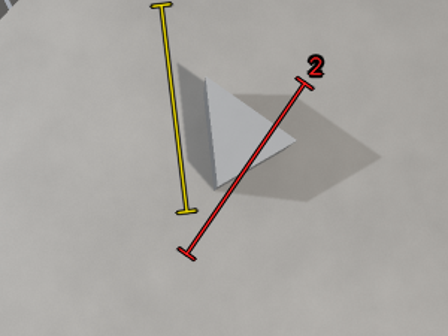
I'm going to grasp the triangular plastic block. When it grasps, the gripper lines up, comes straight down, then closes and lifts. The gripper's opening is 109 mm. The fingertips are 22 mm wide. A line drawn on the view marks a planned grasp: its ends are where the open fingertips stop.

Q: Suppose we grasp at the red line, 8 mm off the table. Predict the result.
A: It's held firmly, and lifts cleanly.
